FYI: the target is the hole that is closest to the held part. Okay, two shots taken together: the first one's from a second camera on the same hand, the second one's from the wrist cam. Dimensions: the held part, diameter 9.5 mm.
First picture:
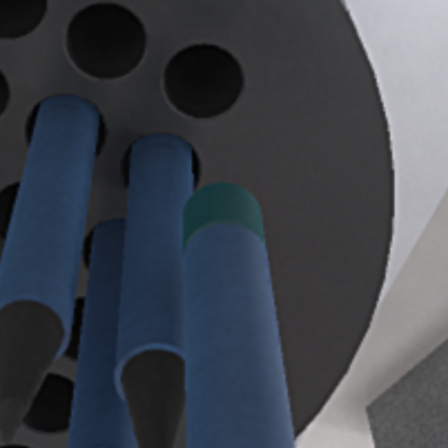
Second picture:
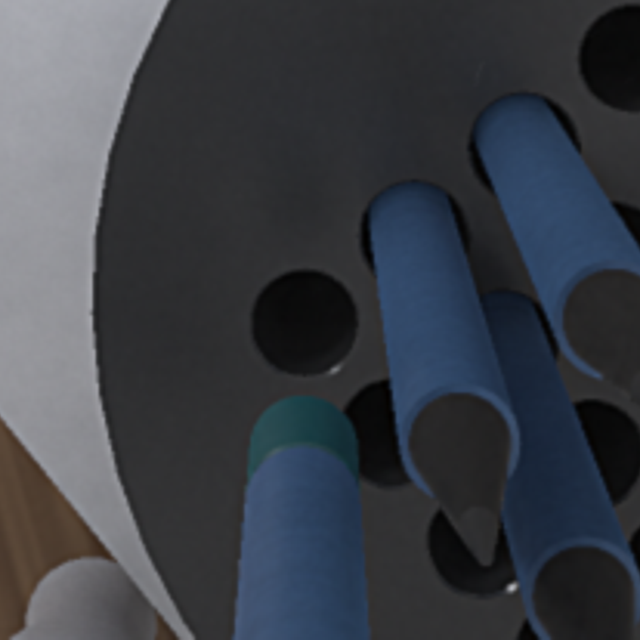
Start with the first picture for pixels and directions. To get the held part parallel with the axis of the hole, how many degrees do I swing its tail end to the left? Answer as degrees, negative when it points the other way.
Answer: 0

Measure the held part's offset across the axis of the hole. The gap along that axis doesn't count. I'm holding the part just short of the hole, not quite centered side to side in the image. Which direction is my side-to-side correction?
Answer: Leftward.

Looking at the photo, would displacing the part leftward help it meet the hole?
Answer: Yes

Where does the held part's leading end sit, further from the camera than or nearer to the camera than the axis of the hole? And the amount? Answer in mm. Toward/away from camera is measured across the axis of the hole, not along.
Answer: further, 2.3 mm

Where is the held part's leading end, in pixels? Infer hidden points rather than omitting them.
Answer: x=221, y=214

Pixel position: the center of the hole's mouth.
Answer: x=203, y=82

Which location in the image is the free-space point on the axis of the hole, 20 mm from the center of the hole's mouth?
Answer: x=206, y=135

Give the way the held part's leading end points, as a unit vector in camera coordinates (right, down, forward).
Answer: [0.00, -0.39, 0.92]

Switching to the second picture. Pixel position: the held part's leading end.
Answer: x=303, y=444

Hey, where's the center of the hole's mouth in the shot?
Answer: x=304, y=324

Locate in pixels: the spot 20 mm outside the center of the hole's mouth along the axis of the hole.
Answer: x=305, y=393

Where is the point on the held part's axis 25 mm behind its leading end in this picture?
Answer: x=302, y=583

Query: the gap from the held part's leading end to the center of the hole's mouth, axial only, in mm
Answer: 38.8 mm

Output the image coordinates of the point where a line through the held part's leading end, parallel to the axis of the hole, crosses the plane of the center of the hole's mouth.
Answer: x=303, y=300

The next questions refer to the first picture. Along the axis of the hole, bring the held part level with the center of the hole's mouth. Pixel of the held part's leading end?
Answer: x=212, y=96
